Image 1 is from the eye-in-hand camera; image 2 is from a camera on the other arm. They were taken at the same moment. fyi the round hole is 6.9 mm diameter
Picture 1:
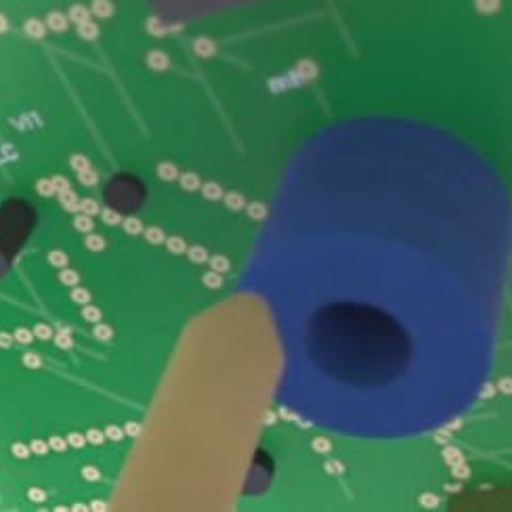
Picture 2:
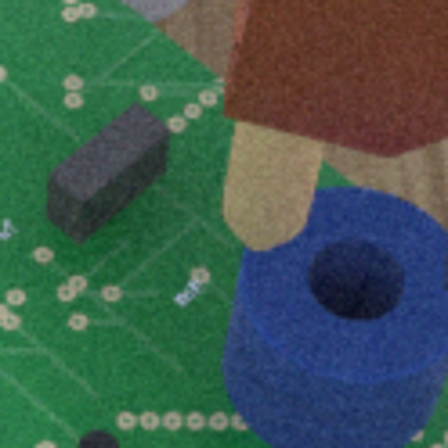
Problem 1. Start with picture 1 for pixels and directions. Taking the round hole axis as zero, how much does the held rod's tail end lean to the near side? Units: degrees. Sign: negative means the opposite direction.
0
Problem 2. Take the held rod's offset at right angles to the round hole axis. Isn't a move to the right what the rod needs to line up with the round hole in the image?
Yes
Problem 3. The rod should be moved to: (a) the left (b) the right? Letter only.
b
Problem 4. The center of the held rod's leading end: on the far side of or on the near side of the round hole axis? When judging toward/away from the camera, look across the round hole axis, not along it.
Near side
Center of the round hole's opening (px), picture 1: [357, 344]
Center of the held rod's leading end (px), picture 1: [248, 308]
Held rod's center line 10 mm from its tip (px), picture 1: [198, 436]
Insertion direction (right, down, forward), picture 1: [0.19, -0.46, 0.87]
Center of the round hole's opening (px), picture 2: [356, 279]
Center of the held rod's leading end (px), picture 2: [259, 236]
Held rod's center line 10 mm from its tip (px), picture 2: [276, 153]
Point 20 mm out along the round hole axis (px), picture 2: [402, 111]
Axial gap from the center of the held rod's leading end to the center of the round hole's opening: 0.0027 m
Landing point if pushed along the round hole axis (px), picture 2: [255, 257]
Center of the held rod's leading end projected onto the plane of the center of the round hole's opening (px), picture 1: [260, 278]
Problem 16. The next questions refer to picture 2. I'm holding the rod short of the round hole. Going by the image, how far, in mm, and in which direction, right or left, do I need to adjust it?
7.3 mm, right
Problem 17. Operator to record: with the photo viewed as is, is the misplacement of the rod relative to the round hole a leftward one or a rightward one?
Leftward
